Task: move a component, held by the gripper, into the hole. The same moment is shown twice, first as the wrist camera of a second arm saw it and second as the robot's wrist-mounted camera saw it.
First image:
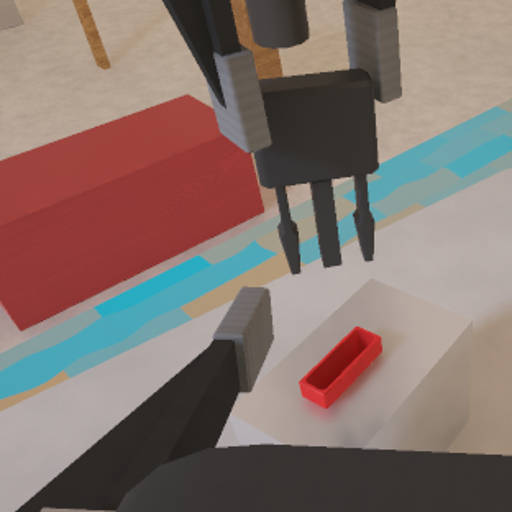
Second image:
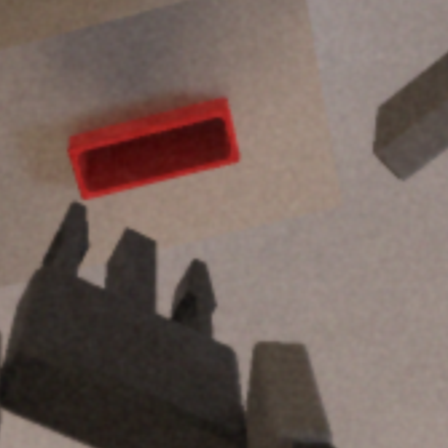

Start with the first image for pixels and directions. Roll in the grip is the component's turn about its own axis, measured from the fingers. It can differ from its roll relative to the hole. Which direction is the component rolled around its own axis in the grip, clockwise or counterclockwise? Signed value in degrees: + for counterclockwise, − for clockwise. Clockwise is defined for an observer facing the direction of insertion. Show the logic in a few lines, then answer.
Across its tip, its midline runs from (290, 267) to (371, 253)
Square in the fingers, that would run from (295, 277) to (364, 245)
So it's rolled about 23° clockwise
So: -23
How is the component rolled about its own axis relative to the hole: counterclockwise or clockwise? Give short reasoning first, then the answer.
Across its tip, its midline runs from (290, 267) to (371, 253)
Matched to the hole, that would run from (304, 282) to (356, 240)
So it's rolled about 41° clockwise
So: Clockwise
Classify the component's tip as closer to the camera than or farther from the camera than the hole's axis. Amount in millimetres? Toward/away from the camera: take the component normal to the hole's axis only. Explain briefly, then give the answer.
The first image: tip at (331, 260), hole at (341, 358)
The second image: tip at (131, 250), hole at (154, 155)
Let g be the gap along the axis, d the offset away from the first image's camera, and s the offset to the right in the first image
s ≈ 1.8 mm
In the first image it looks 26.7 mm out along the axis: 0.69 g + 0.72 d = 26.7
In the second image it looks -4.4 mm across the axis (right is positive): -0.58 d - 0.81 s = -4.4
Solving: g = 33.4 mm, d = 5.1 mm
So: Farther, 5.1 mm
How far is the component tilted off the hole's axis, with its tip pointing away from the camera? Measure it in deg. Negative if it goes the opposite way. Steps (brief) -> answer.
Tip at (331, 260)
30 mm back along its center line: (317, 160)
If it were straight, that would be at (315, 162)
The difference has a component of 1.4 px farther from the camera
At about 2.08 px/mm, that's 1.4 / 2.08 = 0.7 mm
Its back end leans asin(0.7 / 30) = 1° that way, so its tip points closer to the camera
So: -1
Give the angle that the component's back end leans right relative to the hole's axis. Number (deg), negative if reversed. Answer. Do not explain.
1
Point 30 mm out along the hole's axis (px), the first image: (328, 282)
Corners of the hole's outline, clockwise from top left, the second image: (74, 153), (224, 115), (233, 157), (86, 194)
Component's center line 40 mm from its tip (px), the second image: (124, 385)
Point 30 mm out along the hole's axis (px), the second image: (159, 220)
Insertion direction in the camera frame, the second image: [0.02, -0.50, 0.87]
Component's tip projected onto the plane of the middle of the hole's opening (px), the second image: (129, 175)
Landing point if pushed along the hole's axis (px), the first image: (345, 345)
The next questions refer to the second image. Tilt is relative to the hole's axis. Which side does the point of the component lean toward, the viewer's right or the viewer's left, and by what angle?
The viewer's right, 2°
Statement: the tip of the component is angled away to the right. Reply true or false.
true
